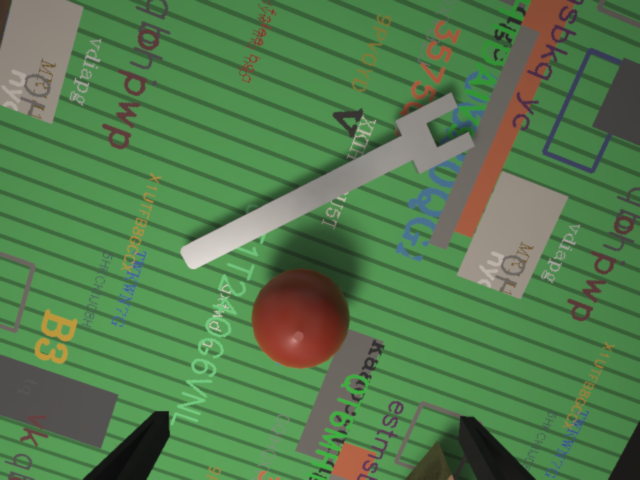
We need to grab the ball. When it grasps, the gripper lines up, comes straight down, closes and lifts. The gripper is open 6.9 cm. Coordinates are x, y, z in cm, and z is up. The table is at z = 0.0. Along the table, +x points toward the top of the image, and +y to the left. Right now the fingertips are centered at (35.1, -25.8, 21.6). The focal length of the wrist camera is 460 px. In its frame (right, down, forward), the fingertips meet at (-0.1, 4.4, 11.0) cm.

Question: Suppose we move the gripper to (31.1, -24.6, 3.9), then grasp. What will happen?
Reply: It's held firmly, and lifts cleanly.

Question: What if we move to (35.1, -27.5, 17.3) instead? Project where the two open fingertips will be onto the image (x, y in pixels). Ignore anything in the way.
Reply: (262, 349) and (470, 353)

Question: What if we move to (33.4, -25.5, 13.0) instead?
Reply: (229, 346) and (389, 348)

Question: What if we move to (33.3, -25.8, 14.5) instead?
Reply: (229, 365) and (403, 368)

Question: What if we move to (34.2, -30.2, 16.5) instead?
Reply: (343, 365) and (540, 368)

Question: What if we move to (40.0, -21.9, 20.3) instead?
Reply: (19, 212) and (297, 217)

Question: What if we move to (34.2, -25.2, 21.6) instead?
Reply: (148, 459) and (434, 464)

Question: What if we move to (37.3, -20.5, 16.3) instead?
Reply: (63, 279) and (263, 282)
